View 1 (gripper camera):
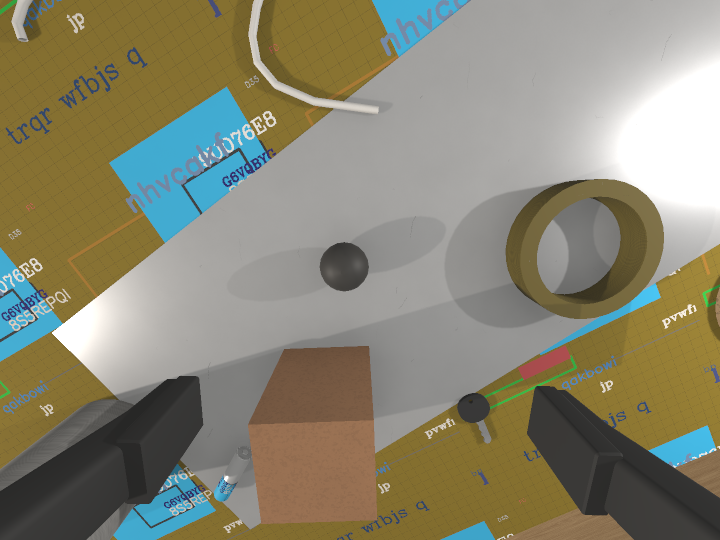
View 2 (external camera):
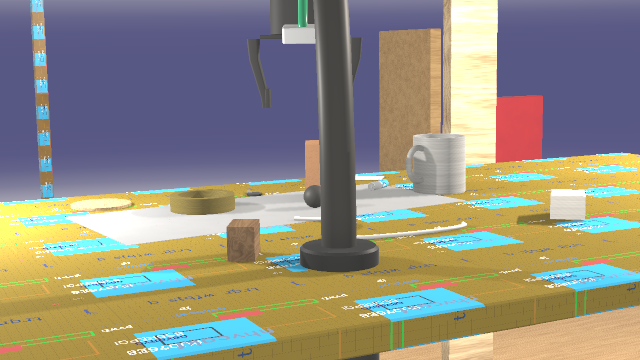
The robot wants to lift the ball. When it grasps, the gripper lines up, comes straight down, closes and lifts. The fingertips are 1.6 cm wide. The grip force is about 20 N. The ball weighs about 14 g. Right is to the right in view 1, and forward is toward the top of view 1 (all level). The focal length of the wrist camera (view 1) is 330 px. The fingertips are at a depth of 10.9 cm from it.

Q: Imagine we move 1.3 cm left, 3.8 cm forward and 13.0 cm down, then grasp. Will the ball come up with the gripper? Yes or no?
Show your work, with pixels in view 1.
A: Open fingertips: (263, 236) and (422, 241)
Their height above the table: 2.4 cm
Way in: clear.
The fingers overlap it by 0.5 cm from their tips.
They meet a corner or a slope.
That's too steep for friction to hold.
Answer: No

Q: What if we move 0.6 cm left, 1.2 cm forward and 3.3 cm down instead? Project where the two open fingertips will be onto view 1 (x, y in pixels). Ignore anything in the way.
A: (221, 326) and (480, 334)

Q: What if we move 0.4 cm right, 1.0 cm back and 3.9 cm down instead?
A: (252, 368) and (493, 375)
